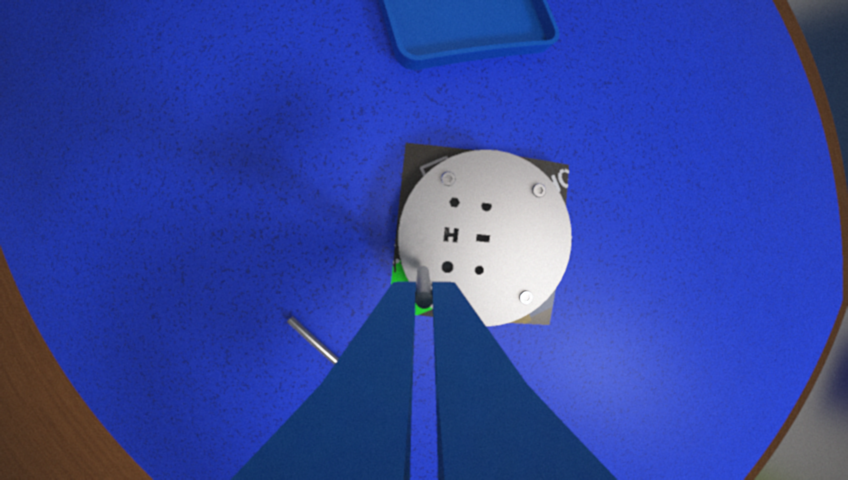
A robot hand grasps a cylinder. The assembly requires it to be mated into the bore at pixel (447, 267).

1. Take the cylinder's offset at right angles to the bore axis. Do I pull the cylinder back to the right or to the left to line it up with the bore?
right

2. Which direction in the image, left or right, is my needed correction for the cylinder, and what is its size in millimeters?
Right, 10.6 mm

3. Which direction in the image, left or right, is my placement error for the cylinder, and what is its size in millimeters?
Left, 10.6 mm
